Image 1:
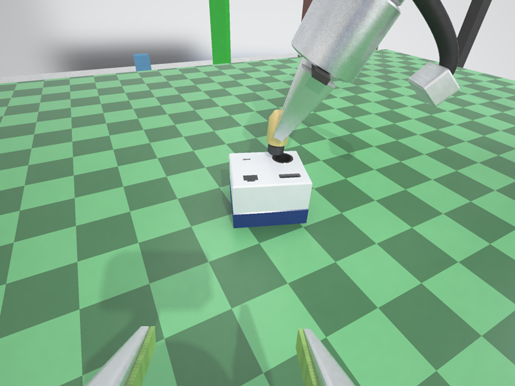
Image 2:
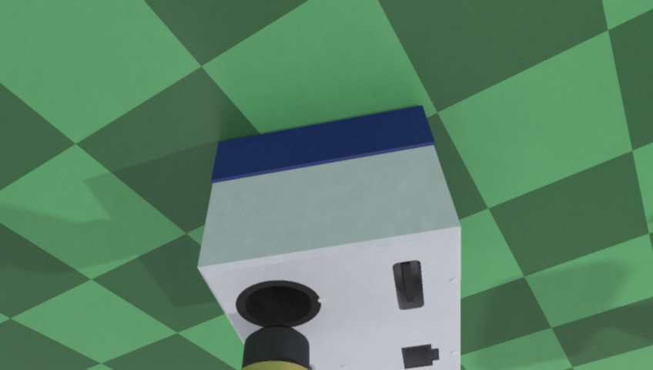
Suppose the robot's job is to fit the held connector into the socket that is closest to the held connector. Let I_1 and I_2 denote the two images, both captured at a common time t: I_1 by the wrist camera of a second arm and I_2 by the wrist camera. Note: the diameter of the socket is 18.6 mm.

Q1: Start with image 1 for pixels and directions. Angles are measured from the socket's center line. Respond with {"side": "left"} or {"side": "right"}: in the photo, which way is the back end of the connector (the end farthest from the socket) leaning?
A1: {"side": "right"}
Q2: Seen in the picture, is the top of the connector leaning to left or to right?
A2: right
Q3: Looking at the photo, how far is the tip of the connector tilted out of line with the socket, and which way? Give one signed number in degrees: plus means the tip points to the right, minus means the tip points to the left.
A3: -4°
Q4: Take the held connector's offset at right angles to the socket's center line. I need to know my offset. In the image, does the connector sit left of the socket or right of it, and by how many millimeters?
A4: Left of it, 8.6 mm
